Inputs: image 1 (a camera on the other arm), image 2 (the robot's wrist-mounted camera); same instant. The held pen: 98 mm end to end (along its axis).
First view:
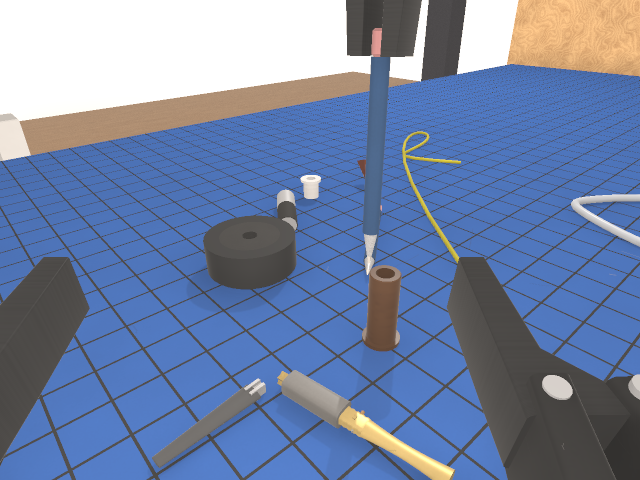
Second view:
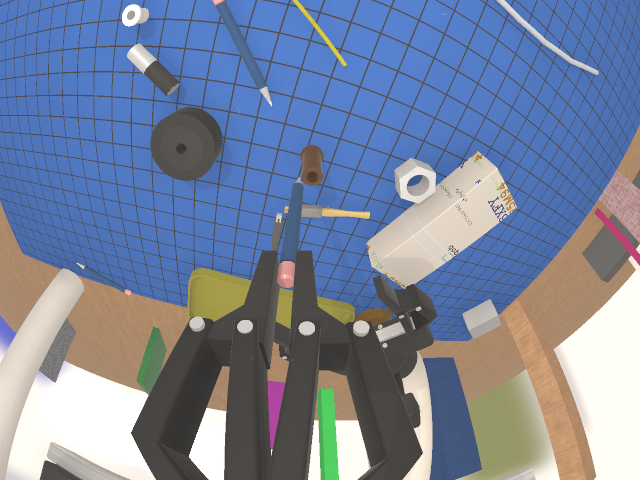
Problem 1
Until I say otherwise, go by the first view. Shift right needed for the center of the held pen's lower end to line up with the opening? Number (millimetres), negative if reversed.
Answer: 8

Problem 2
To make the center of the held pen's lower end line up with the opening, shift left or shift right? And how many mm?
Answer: 8 mm right

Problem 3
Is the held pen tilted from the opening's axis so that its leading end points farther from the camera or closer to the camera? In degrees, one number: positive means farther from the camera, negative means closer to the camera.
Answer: -4

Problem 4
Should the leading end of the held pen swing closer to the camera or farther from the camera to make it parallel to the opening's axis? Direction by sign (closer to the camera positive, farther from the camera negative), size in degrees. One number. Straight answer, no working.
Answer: -4

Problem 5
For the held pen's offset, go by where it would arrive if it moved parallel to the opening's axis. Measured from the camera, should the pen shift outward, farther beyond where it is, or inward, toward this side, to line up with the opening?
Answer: Inward

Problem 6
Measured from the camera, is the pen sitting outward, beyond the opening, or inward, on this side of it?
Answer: Outward
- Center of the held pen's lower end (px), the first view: (368, 263)
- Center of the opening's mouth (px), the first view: (385, 273)
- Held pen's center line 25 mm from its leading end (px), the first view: (371, 212)
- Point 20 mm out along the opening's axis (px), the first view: (388, 234)
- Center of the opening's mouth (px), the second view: (312, 177)
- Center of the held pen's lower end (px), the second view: (299, 177)
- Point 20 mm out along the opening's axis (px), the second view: (312, 191)
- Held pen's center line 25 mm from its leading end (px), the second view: (297, 194)
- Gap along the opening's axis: 2 mm
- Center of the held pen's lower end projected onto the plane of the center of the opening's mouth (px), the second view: (299, 176)
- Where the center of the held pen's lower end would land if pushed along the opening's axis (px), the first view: (368, 266)
